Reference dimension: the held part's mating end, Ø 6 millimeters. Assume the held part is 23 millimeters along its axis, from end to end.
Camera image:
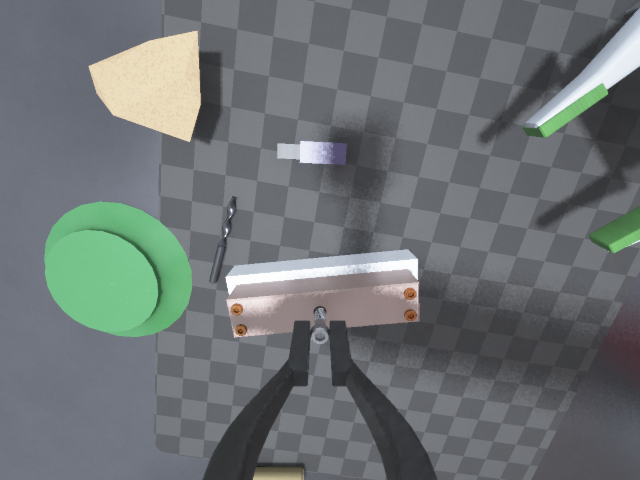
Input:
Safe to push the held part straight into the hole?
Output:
Yes. It's lined up and straight, so slide it straight in.
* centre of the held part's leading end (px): [319, 312]
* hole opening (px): [319, 312]
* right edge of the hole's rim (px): [326, 312]
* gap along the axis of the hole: 0 mm
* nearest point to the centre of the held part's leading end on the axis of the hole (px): [319, 312]
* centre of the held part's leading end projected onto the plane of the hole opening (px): [319, 312]
